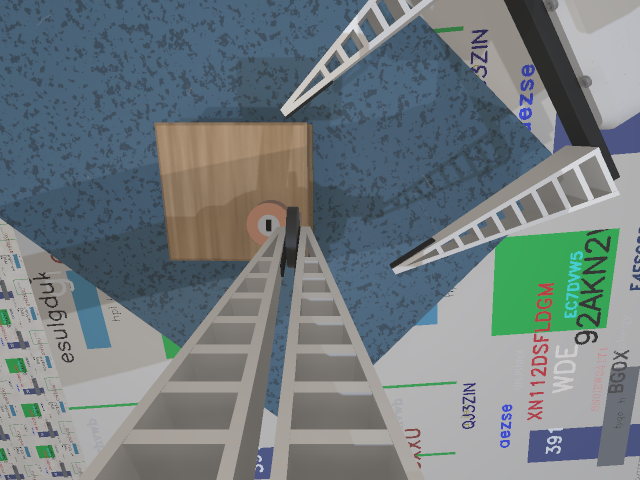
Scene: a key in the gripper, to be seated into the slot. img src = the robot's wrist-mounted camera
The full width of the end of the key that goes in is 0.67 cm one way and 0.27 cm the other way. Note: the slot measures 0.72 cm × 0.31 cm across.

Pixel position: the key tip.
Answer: [299, 213]
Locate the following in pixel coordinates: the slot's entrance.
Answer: [268, 225]
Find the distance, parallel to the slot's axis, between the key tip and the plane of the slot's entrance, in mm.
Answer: Can't tell exactly from nearly end-on: about 18 to 39 mm. A side view would settle it.
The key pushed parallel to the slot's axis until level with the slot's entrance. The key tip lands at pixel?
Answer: [302, 205]
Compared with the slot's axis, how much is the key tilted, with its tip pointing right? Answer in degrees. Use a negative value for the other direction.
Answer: 0
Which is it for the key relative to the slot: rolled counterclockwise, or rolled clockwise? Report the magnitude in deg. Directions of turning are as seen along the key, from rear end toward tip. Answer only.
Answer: 0°
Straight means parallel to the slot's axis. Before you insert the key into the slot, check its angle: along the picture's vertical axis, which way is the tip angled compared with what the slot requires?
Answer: Up
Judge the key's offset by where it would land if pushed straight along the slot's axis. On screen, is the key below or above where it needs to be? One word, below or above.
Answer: above
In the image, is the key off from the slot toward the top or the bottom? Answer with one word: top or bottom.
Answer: top
